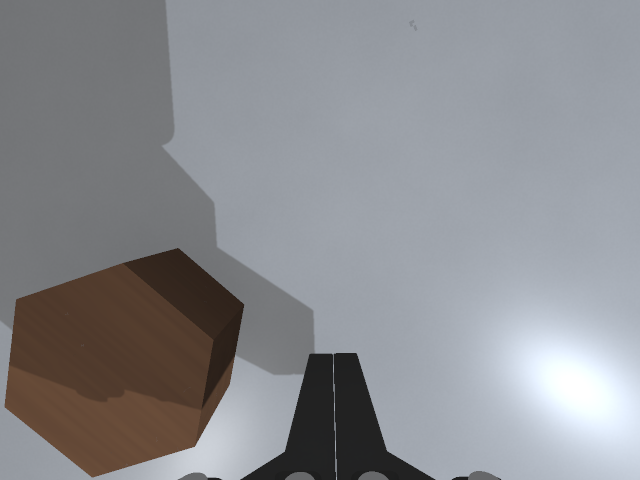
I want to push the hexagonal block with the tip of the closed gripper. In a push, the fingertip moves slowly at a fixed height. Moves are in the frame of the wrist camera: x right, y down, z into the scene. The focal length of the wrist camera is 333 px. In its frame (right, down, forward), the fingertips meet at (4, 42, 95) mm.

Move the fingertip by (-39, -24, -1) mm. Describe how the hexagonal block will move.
It slides, and turns counterclockwise by about 25° (seen from above).

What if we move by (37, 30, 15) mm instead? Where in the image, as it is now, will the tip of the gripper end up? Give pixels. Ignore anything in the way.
(444, 458)

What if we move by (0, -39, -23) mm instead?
(338, 256)

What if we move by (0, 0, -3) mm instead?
(334, 393)

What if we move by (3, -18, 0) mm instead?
(343, 324)
